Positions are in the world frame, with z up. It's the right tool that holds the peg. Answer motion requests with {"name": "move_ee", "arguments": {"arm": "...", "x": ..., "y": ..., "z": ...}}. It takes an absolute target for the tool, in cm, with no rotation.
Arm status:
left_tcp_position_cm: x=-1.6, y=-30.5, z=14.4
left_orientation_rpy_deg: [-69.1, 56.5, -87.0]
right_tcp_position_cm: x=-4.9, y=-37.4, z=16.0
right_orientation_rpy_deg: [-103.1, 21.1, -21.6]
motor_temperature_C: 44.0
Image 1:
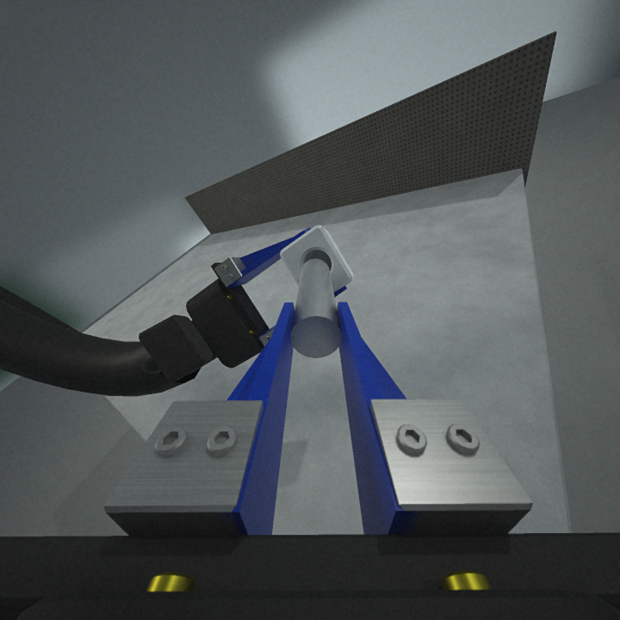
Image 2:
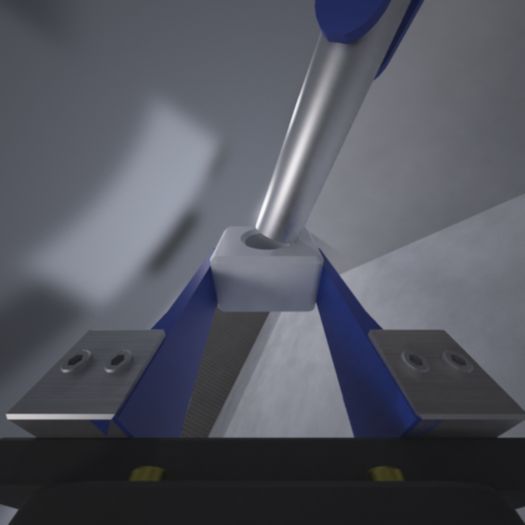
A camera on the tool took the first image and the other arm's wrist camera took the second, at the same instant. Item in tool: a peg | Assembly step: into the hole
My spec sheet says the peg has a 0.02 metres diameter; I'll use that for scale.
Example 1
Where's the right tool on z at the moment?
16.0
